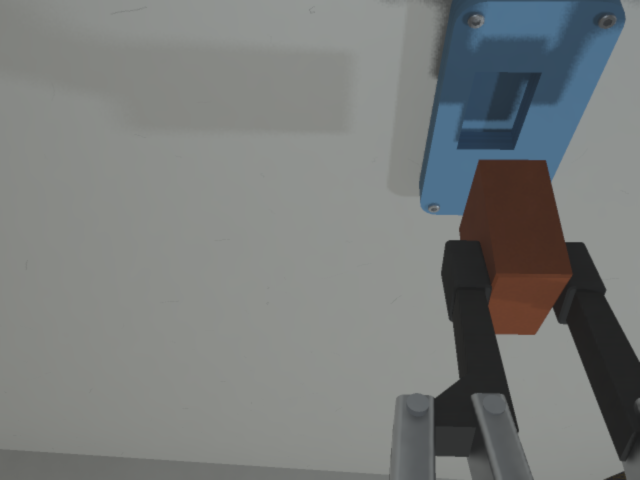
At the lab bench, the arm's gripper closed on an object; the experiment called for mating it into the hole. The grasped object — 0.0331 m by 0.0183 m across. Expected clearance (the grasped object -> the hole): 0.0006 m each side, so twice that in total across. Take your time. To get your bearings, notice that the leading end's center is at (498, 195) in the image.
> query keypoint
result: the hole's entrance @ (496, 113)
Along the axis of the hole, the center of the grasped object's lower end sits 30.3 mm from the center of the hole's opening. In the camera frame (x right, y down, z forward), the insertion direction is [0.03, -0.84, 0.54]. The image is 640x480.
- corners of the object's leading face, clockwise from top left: (480, 159), (542, 159), (514, 226), (461, 225)
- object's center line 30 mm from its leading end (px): (513, 282)
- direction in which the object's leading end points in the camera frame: [0.03, -0.83, 0.56]
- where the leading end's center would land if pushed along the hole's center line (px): (487, 120)
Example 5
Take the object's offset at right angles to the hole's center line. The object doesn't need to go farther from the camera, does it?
No, it doesn't.
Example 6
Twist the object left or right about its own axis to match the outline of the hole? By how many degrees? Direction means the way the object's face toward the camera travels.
0°
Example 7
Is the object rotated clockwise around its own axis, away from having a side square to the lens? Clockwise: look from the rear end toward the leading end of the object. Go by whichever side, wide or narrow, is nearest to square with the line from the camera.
yes
